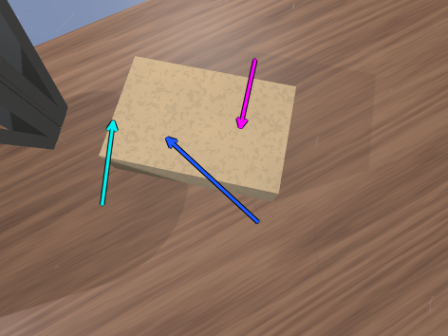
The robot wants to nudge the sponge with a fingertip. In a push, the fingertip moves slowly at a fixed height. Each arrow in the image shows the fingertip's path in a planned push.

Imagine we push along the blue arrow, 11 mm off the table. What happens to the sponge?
It slides, and turns clockwise by about 10° (seen from above).
